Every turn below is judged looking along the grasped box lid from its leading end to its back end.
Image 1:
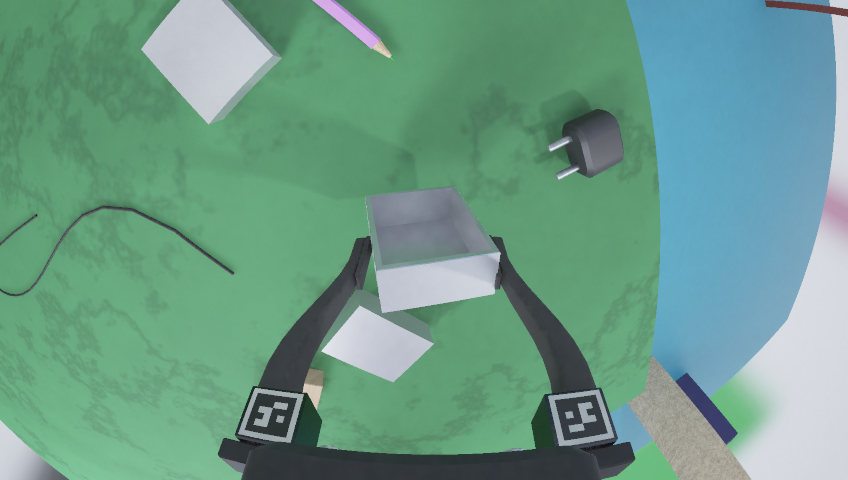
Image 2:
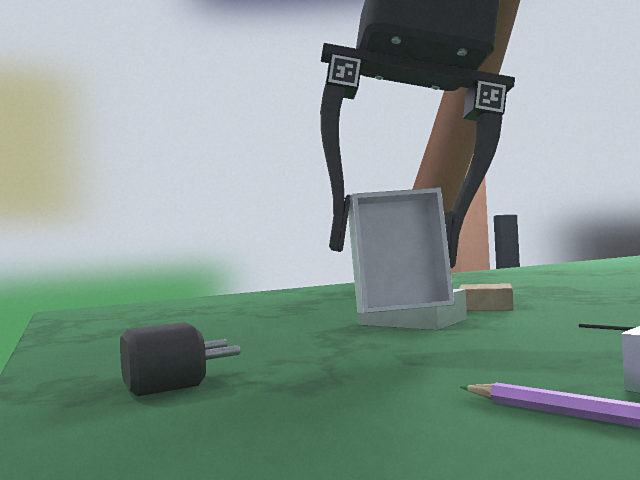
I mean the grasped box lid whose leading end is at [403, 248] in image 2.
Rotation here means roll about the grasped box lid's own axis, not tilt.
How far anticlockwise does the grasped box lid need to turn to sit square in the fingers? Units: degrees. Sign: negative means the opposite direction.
-13

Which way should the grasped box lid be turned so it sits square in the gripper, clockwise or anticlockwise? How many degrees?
clockwise, 13°
